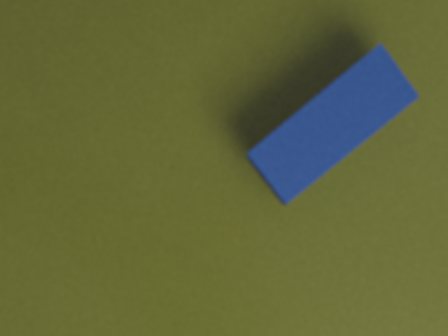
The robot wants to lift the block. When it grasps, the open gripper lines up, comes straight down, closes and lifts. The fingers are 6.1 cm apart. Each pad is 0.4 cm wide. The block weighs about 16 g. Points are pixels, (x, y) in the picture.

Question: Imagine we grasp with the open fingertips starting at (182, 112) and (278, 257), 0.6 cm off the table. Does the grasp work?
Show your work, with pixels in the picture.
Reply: Way in: clear.
Between the pads: nothing. They close 0.8 cm to the side of it.
Answer: No
